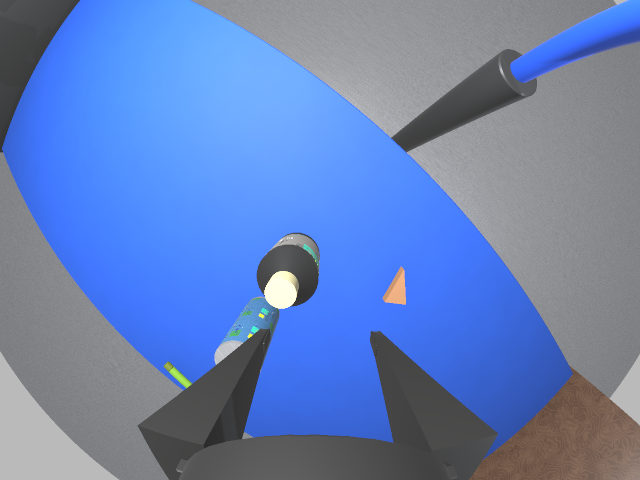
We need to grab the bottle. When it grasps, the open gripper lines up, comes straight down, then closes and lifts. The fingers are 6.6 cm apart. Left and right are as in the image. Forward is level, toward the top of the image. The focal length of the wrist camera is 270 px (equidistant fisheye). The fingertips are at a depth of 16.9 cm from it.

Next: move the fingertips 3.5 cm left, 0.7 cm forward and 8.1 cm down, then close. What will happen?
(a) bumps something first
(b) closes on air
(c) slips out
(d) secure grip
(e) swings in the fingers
d

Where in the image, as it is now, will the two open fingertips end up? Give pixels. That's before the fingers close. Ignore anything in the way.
(249, 283) and (318, 285)

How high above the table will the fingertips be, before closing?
12.9 cm

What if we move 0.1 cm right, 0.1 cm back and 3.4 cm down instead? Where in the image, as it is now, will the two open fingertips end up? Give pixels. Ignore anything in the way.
(279, 313) and (364, 315)

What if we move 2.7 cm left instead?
(231, 331) and (328, 336)

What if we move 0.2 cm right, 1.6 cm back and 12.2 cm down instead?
(293, 292) and (353, 293)

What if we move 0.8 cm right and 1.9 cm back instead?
(283, 357) and (379, 358)
